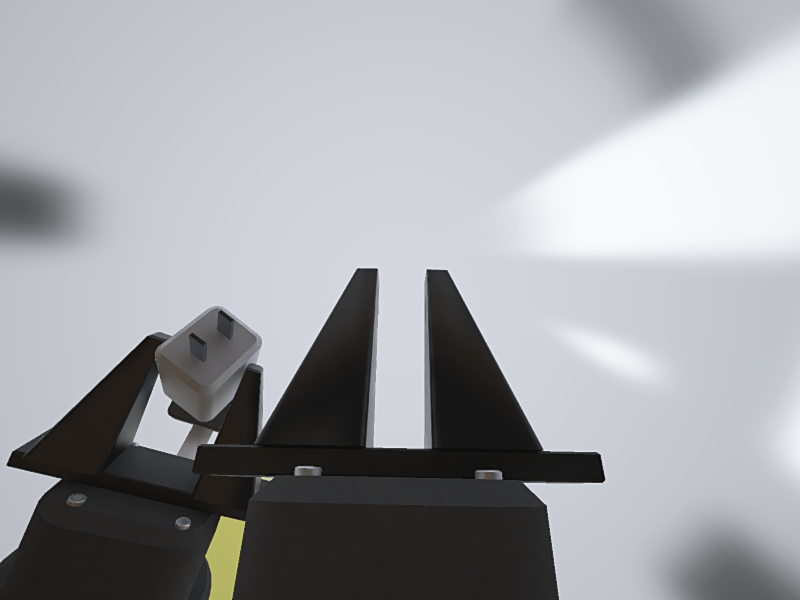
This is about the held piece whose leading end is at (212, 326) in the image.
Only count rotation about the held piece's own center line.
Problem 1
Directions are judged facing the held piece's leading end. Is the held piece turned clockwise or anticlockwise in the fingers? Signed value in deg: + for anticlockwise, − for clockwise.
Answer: -21
